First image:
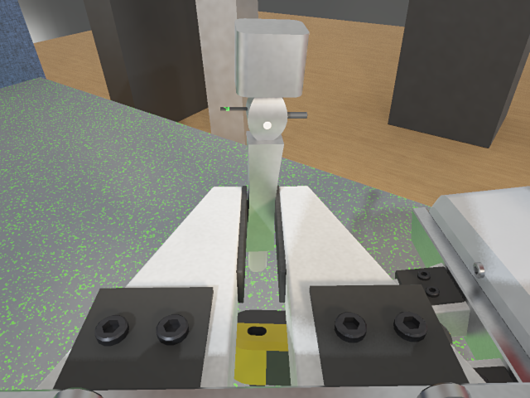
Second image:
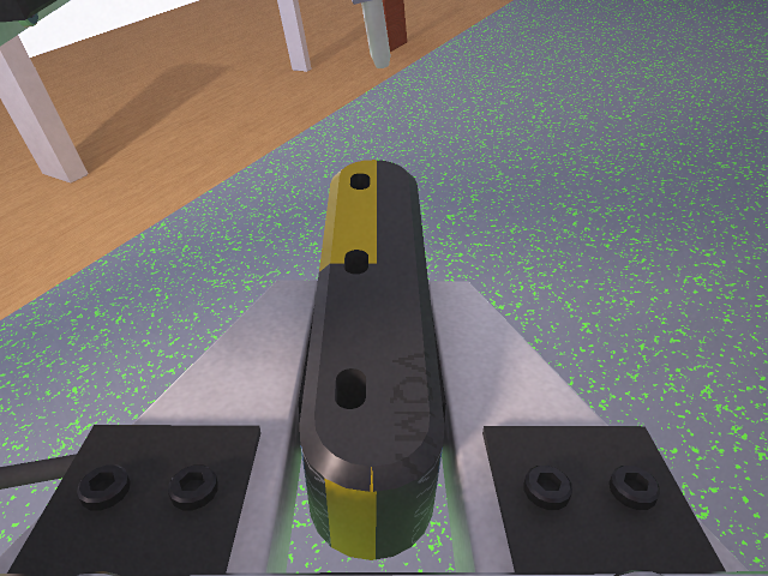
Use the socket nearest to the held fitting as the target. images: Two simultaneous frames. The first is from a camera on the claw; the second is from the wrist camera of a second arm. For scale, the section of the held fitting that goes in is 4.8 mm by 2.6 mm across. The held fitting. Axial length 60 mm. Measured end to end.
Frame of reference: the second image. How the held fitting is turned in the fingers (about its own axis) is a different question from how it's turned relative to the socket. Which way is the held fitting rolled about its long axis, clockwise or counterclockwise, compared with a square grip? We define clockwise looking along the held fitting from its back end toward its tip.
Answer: Counterclockwise
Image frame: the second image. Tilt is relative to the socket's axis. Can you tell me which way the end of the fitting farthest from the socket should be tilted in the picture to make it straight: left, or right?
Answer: Right
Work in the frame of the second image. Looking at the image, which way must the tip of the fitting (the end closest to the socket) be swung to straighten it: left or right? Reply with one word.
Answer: left
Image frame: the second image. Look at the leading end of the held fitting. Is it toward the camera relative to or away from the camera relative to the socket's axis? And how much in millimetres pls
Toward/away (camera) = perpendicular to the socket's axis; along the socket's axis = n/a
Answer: Toward, 0.1 mm
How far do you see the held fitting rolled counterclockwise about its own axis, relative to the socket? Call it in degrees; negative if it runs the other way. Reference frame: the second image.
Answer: 8
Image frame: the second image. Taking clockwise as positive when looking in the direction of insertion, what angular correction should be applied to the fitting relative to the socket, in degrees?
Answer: 8°
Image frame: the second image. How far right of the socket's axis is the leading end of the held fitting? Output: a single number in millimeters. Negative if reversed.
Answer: 3.3
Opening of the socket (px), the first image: (256, 331)
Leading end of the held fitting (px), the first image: (257, 268)
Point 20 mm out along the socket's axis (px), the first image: (256, 274)
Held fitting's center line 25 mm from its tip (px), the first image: (261, 194)
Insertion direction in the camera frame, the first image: [0.00, 0.88, 0.47]
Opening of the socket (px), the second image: (360, 181)
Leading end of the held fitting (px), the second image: (381, 63)
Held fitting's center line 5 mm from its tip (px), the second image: (375, 27)
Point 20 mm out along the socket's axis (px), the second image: (358, 57)
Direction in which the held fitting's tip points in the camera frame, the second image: [0.16, 0.71, 0.68]
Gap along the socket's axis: 19.2 mm
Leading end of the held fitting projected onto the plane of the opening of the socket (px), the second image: (379, 181)
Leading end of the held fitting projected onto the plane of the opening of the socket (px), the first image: (257, 322)
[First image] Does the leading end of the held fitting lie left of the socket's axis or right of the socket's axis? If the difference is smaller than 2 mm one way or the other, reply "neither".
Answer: neither
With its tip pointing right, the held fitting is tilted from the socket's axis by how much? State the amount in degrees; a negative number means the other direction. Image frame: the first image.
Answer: -3
